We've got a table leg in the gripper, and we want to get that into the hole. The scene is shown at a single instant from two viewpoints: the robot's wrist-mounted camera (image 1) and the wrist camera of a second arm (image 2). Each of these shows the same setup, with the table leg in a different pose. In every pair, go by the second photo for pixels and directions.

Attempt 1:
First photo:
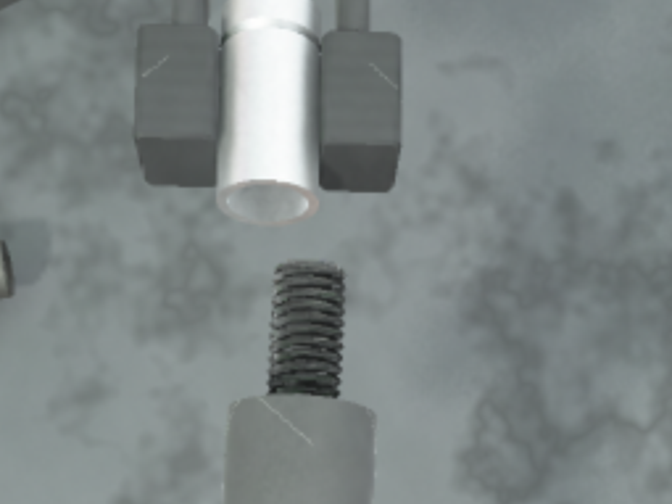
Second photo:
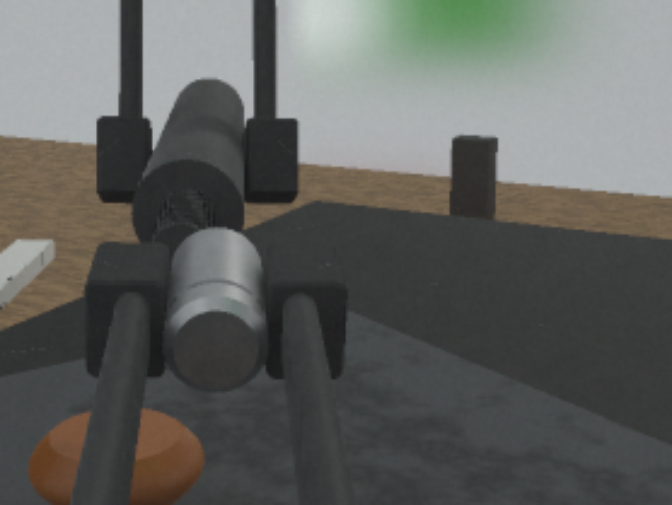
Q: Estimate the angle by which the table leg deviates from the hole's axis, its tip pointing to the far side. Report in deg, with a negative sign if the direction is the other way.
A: -0.8
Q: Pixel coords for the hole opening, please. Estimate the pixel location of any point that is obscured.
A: (216, 270)
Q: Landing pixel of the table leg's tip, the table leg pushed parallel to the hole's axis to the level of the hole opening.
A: (178, 272)

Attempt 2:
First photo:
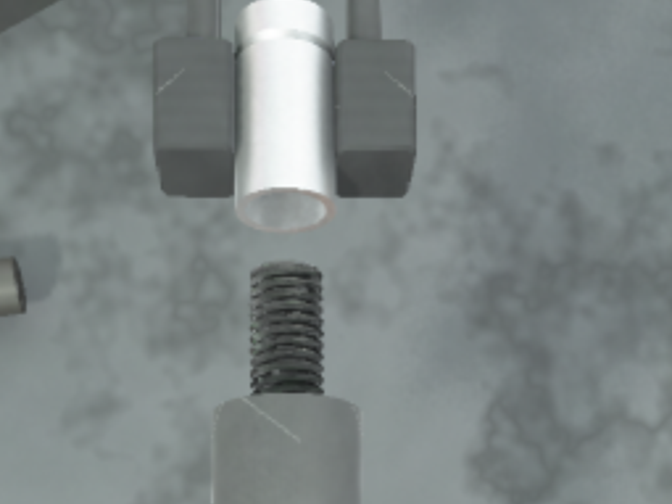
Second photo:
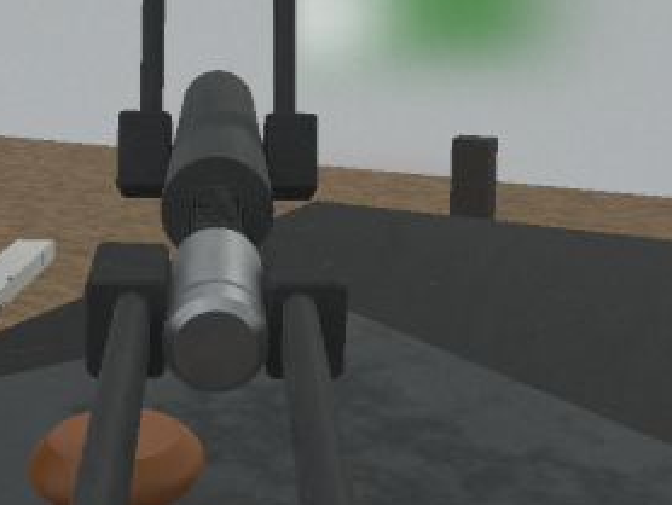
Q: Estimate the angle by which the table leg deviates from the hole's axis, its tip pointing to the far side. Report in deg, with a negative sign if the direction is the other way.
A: 0.0
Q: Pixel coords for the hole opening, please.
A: (216, 270)
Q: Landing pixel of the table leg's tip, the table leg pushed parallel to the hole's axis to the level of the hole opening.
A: (216, 270)

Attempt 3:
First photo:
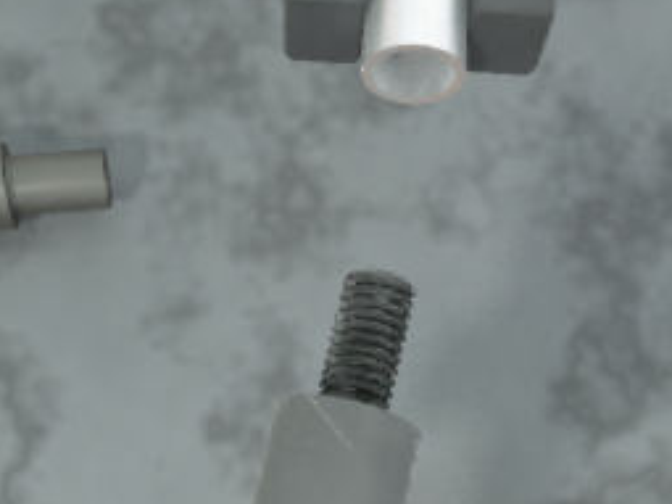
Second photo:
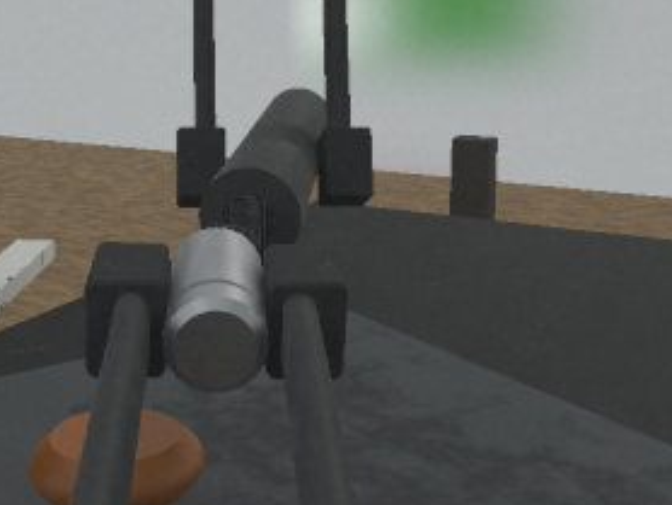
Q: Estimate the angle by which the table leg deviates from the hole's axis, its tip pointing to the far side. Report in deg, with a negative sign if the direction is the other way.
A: -0.6
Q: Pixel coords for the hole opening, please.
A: (216, 270)
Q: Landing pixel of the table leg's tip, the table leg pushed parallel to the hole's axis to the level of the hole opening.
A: (234, 310)

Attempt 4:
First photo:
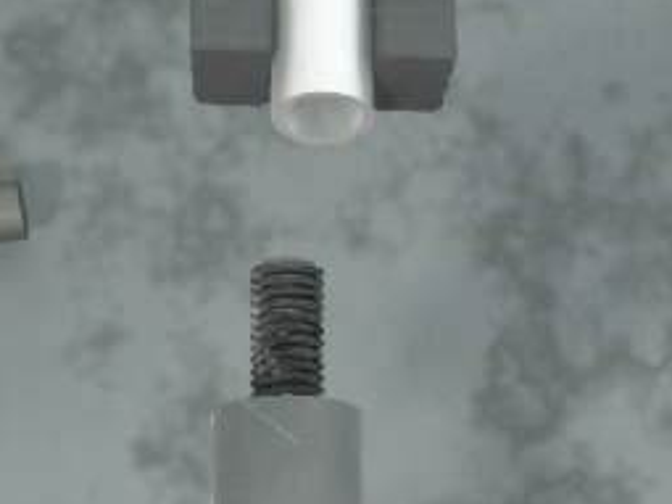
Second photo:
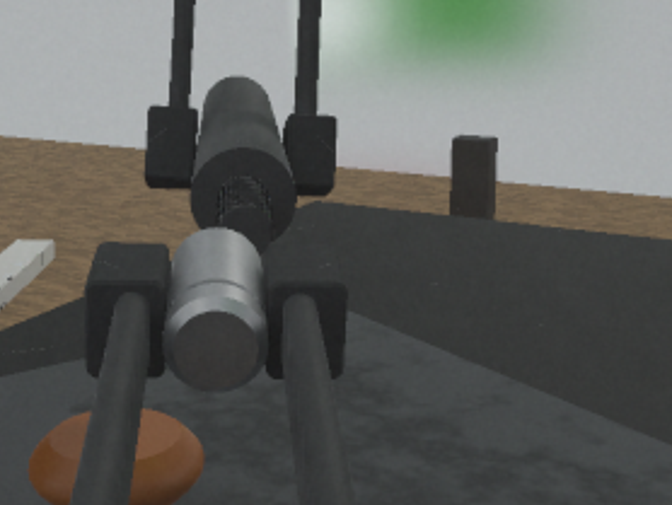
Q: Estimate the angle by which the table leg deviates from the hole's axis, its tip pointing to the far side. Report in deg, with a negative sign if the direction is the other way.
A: -1.5
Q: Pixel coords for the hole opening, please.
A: (216, 270)
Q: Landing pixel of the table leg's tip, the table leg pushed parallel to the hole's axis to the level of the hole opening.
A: (248, 276)
